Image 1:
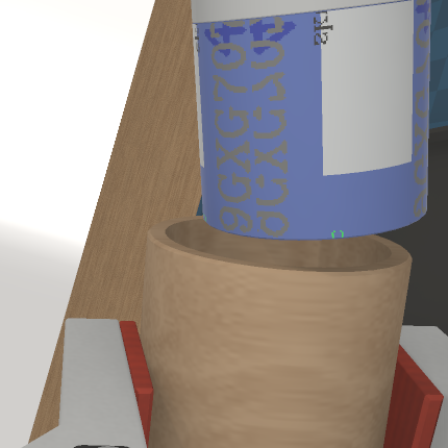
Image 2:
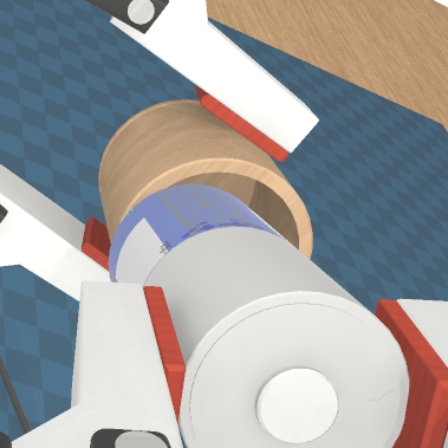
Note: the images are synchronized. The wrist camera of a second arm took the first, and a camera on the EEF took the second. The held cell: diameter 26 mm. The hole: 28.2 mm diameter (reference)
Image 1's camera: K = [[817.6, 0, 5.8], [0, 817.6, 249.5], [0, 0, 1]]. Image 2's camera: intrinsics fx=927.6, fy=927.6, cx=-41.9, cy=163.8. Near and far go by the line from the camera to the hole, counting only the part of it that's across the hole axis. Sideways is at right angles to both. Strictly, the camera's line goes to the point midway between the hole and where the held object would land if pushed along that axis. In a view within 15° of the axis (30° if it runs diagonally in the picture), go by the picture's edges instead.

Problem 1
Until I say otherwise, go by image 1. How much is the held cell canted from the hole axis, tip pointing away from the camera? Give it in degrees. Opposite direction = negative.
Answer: 4.3
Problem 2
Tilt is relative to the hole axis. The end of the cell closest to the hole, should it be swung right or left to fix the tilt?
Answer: It should be swung left.
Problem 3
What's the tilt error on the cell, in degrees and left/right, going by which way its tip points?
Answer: 7.5° right
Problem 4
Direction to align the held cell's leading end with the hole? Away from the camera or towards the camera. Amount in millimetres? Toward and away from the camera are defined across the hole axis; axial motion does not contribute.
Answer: away, 3.2 mm
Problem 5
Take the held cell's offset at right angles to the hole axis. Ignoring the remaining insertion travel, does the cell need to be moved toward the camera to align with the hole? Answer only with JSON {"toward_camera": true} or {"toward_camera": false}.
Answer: {"toward_camera": false}
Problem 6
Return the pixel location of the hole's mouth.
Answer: (274, 239)
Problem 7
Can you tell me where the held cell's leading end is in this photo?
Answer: (310, 213)
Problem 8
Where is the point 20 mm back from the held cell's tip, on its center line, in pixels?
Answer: (306, 49)
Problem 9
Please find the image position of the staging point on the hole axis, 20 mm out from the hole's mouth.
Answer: (291, 84)
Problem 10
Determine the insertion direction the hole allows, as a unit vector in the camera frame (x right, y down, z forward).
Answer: [-0.03, 0.97, 0.24]
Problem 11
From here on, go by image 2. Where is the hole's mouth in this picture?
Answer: (213, 250)
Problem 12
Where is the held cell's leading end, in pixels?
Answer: (187, 260)
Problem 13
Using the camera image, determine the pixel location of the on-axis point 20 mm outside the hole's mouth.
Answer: (239, 309)
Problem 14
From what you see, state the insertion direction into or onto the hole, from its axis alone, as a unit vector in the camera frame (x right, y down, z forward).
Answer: [0.06, -0.35, 0.94]
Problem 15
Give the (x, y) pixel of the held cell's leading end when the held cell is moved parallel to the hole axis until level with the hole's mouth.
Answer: (182, 248)
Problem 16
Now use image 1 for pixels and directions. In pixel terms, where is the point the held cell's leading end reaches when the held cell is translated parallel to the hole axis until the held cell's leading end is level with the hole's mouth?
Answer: (305, 247)
